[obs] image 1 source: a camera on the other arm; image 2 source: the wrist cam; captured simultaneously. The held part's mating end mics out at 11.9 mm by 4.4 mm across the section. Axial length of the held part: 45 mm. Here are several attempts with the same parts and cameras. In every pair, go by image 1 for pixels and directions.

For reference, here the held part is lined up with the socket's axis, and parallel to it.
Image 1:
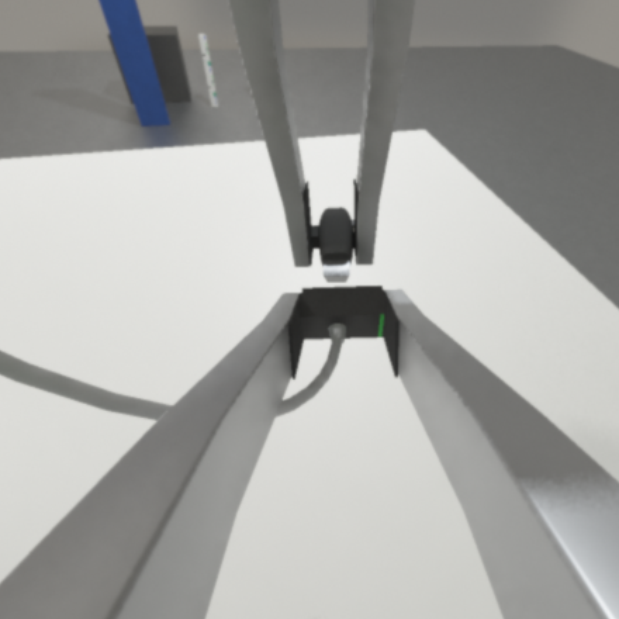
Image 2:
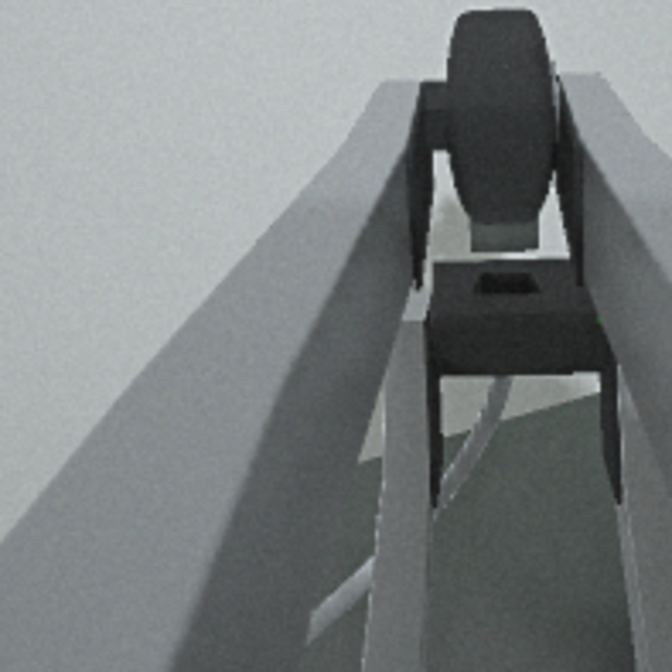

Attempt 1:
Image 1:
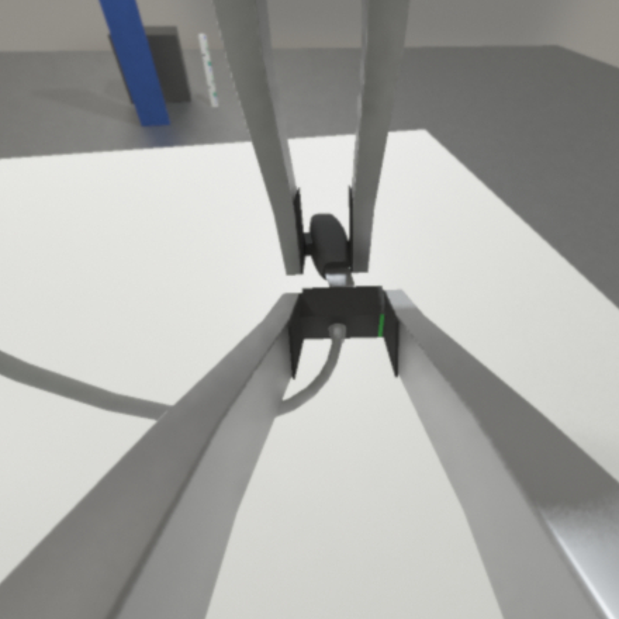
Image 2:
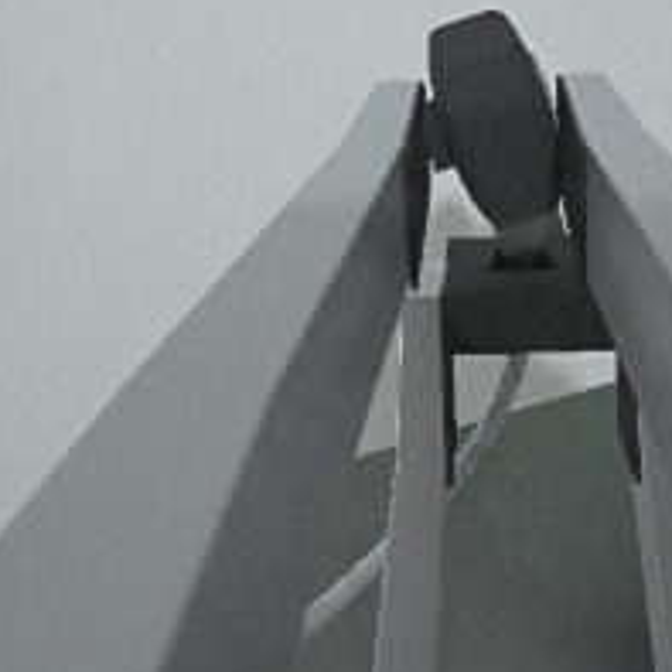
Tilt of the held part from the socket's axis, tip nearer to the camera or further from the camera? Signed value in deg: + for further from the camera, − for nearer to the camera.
2
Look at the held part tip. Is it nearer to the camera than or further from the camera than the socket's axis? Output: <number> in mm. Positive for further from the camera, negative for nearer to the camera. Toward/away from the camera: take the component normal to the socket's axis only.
0
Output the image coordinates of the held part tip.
(341, 289)
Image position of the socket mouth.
(337, 297)
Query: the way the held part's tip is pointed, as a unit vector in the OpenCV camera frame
[0.21, 0.77, -0.60]
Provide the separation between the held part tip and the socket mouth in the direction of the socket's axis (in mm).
5

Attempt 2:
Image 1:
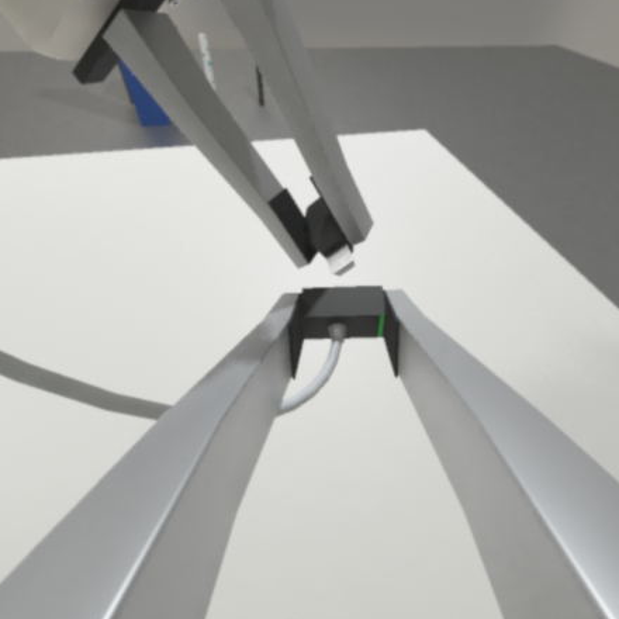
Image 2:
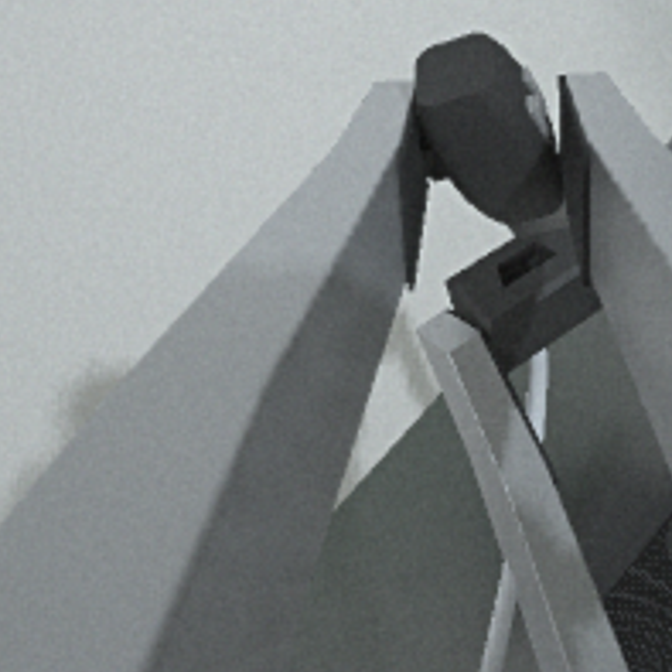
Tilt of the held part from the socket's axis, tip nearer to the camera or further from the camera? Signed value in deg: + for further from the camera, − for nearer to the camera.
1
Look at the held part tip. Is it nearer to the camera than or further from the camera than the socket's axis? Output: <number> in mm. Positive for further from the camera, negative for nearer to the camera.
-4
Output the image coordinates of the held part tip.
(345, 269)
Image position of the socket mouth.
(337, 297)
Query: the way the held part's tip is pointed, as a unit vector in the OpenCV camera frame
[0.26, 0.75, -0.61]
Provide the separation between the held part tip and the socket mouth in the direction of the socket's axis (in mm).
12
